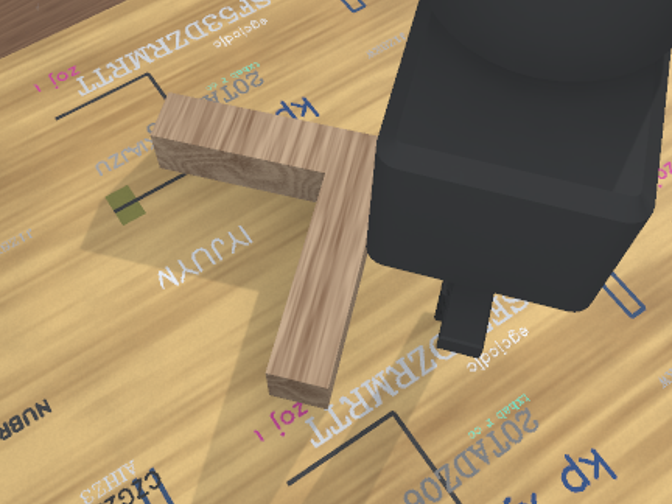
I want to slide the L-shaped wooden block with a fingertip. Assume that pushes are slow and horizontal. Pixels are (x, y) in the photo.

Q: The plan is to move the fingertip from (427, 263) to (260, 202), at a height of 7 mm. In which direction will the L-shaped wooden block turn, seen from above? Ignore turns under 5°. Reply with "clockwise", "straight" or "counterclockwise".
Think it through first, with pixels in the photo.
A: In the photo, it goes mostly left.
The center of mass is at (296, 213). Projected to the push's height, it's at (297, 218).
The push's line passes through the center of mass.
Pushing left, through the center of mass, slides it with almost no turn.
Answer: straight
